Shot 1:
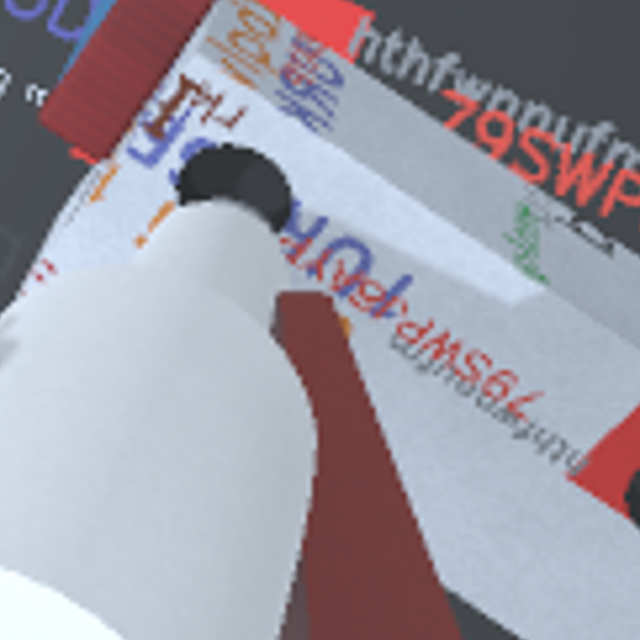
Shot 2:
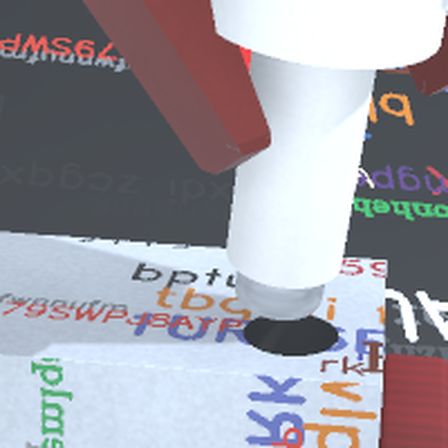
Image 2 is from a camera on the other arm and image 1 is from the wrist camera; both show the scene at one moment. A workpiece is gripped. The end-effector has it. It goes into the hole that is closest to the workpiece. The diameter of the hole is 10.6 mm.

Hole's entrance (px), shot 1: x=233, y=196
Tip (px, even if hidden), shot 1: x=226, y=250
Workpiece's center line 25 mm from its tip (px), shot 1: x=163, y=380
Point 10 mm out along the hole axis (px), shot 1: x=212, y=257
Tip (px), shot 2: x=278, y=295
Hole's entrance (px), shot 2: x=291, y=333
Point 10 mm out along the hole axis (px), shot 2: x=295, y=249
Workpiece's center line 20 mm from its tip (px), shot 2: x=302, y=137
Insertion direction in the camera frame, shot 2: [-0.05, 0.96, 0.27]
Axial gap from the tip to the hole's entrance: 2.9 mm
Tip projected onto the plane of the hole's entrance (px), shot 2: x=277, y=319
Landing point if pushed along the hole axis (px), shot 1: x=231, y=232
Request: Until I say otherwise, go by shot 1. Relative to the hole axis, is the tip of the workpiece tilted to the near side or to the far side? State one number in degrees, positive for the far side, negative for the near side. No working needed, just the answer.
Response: 10
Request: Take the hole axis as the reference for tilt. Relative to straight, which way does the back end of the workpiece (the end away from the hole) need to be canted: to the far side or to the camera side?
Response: Far side
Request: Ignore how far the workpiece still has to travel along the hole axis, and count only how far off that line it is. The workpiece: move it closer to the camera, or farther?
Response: Closer
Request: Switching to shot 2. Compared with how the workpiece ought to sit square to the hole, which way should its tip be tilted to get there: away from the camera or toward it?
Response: Toward it
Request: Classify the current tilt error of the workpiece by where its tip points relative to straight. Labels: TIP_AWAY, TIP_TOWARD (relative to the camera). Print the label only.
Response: TIP_AWAY
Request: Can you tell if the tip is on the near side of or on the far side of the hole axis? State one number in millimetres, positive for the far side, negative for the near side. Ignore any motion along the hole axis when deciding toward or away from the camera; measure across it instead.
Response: 3.4
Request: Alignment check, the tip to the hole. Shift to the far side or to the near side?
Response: Near side
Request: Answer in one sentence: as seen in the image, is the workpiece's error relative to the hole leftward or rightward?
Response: Its error is leftward.
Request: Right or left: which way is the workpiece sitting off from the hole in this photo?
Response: left
